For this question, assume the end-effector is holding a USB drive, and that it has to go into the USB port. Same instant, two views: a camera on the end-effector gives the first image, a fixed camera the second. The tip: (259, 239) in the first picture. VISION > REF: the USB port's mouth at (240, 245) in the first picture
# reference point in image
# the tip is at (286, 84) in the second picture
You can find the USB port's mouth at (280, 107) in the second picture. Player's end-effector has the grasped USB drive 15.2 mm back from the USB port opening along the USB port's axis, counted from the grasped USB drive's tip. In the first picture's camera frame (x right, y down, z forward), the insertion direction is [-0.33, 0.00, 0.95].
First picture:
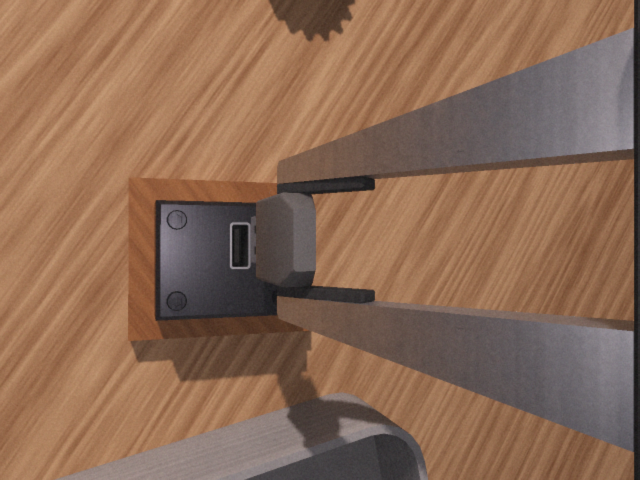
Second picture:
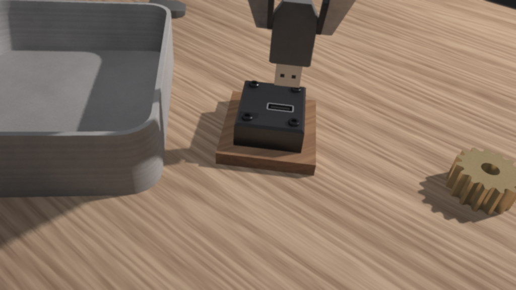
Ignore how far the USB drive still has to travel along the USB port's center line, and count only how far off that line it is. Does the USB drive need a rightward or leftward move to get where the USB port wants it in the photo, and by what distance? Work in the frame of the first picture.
Leftward, 2.2 mm
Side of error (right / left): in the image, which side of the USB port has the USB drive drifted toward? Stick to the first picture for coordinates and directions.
Right
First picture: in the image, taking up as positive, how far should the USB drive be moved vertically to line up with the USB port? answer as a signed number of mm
-1.7 mm
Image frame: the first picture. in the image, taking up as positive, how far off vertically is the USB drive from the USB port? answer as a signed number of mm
+1.7 mm
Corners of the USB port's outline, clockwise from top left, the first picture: (232, 224), (248, 224), (248, 266), (232, 267)
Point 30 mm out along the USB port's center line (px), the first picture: (263, 247)
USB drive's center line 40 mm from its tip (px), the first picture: (304, 239)
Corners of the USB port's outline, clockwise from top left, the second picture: (268, 103), (292, 106), (292, 111), (267, 108)
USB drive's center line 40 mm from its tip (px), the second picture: (297, 1)
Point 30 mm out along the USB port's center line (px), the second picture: (287, 53)
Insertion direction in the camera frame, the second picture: [-0.07, 0.76, 0.64]
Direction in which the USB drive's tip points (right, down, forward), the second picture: [-0.07, 0.76, 0.64]
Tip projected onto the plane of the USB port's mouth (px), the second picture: (283, 110)
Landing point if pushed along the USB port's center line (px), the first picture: (247, 239)
